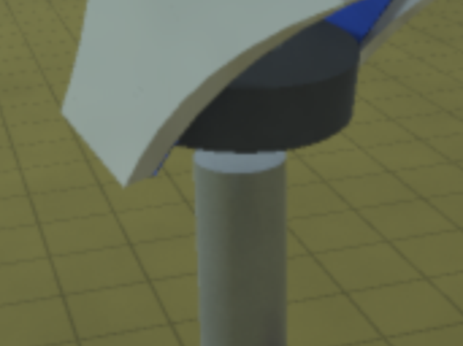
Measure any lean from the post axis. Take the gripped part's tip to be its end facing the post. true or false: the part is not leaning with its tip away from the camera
false

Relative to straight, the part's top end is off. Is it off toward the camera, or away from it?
toward

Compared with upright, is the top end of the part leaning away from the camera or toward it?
toward

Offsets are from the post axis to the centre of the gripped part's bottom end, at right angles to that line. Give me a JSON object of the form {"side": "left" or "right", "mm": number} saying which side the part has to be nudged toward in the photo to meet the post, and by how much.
{"side": "right", "mm": 1.7}

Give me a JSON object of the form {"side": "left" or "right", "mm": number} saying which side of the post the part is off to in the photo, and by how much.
{"side": "left", "mm": 1.7}

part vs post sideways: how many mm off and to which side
1.7 mm, left

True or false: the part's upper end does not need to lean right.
true

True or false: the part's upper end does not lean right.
false

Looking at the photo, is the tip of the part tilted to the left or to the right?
To the left.
